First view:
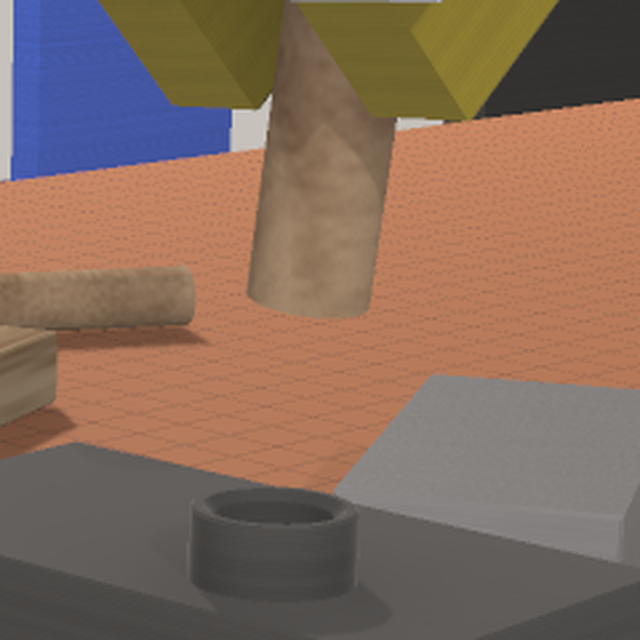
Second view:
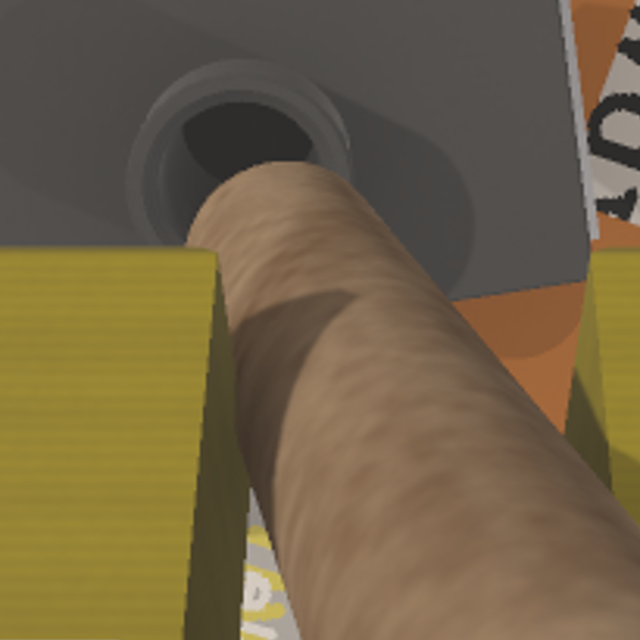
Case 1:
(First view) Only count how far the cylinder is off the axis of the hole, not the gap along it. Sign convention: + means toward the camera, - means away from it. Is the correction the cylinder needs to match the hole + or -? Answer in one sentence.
The correction is -.
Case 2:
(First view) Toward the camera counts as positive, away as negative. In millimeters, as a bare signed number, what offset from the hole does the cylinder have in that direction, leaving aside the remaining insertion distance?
2
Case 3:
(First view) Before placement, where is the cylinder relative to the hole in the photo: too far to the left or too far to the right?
It's too far to the right.
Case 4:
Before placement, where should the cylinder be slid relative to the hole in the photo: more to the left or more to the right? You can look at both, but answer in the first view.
It should be slid more to the left.
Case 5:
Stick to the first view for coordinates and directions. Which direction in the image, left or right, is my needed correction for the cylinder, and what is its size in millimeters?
Left, 3 mm
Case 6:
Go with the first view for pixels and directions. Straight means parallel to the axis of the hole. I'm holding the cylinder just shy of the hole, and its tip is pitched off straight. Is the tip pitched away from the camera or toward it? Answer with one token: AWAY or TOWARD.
AWAY
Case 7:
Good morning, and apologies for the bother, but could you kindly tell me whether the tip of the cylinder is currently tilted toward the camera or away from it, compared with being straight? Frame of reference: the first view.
Away
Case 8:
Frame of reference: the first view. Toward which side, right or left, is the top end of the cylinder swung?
right
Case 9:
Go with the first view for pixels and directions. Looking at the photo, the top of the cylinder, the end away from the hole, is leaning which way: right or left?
right
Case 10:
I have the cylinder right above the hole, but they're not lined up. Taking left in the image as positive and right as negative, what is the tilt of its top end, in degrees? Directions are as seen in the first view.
-6°
